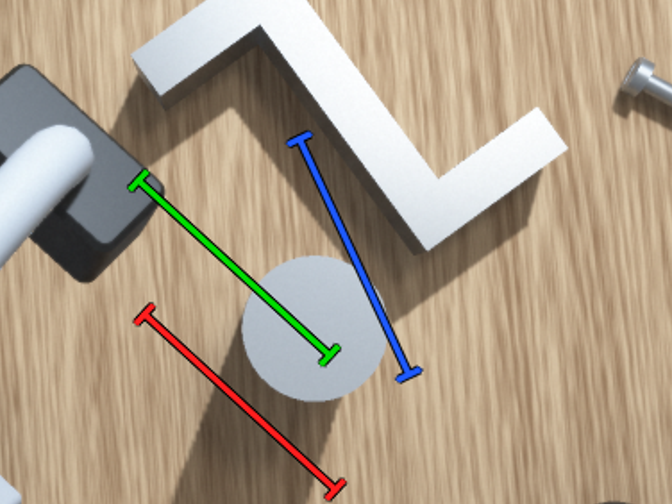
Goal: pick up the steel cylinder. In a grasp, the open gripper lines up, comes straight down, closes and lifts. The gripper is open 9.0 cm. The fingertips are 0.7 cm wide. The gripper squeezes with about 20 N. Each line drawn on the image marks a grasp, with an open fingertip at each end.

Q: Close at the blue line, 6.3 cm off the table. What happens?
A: A finger catches its edge, and pushes it aside.
